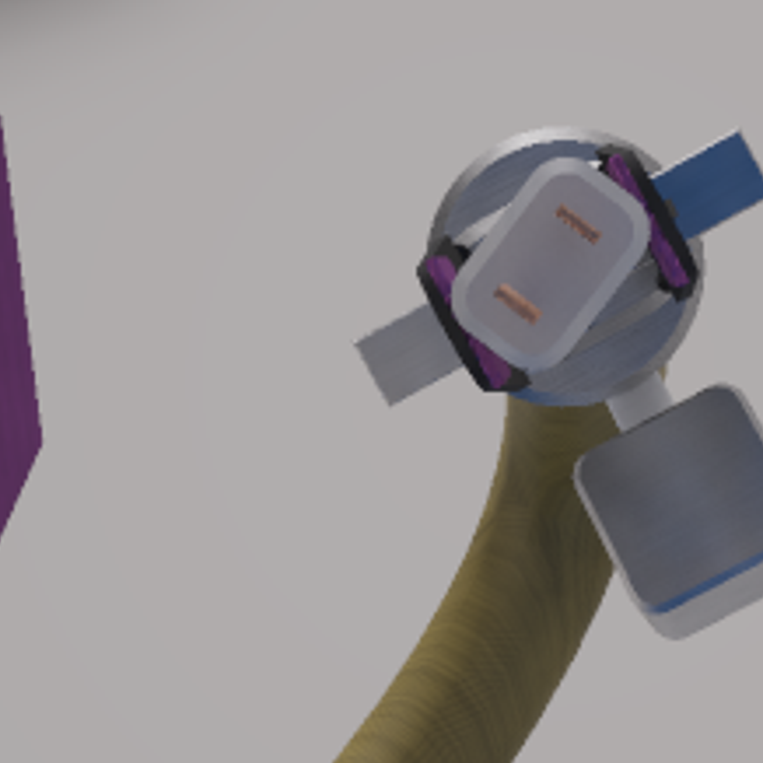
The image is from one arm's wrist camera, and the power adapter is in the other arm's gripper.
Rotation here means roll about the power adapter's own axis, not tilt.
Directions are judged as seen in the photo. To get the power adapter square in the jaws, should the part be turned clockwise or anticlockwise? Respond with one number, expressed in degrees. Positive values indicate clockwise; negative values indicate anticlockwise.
24
